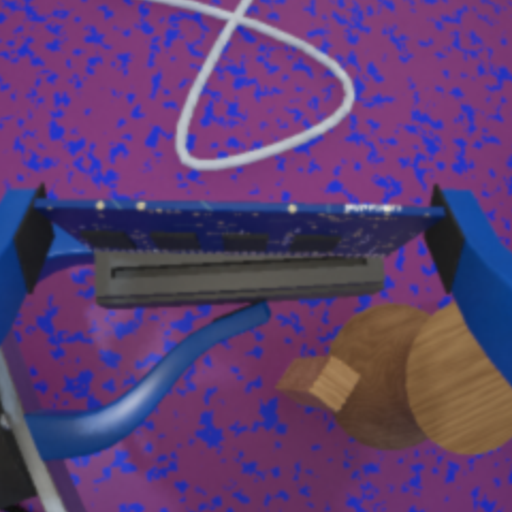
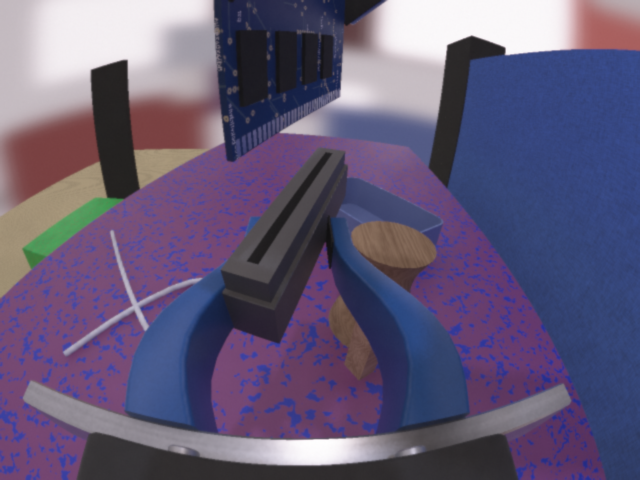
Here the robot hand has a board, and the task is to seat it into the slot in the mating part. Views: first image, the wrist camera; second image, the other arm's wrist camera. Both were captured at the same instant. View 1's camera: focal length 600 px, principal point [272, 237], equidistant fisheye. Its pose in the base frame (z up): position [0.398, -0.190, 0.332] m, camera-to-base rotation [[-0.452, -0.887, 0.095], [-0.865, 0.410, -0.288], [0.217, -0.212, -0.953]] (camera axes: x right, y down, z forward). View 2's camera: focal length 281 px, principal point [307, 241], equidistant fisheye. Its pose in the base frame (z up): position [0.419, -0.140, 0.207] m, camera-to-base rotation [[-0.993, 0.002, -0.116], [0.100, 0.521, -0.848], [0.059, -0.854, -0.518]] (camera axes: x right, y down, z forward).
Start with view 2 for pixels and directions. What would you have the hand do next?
Roll the board 4° anticlockwise, as seen from its back end. Then slide it straight in.
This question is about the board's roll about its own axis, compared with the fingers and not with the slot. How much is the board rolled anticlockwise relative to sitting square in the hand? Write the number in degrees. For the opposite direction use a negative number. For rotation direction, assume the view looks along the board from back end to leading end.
-1
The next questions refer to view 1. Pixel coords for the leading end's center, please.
[239, 251]
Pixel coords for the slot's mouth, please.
[239, 266]
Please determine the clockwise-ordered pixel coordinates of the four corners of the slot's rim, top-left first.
[110, 267], [366, 253], [367, 265], [110, 278]
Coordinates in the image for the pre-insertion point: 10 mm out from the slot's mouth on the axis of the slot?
[239, 260]
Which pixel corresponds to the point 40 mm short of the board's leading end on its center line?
[239, 209]
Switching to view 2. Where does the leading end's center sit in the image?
[302, 116]
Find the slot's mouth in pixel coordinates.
[301, 190]
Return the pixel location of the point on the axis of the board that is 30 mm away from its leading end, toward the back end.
[304, 13]
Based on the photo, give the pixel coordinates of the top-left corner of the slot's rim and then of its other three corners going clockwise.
[325, 152], [332, 153], [258, 264], [246, 261]
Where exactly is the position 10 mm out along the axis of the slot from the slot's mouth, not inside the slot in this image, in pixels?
[301, 163]
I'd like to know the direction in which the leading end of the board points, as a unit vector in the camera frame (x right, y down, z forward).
[-0.02, 0.76, 0.65]
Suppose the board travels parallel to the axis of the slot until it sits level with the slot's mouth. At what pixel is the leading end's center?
[303, 191]
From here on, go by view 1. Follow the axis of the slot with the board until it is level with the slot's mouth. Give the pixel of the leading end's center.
[239, 268]
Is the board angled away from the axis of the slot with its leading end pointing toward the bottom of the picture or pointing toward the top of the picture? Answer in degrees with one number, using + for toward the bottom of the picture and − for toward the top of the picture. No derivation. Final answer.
-1
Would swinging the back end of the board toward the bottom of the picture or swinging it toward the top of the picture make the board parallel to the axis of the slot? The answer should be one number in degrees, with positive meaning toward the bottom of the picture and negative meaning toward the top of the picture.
-1
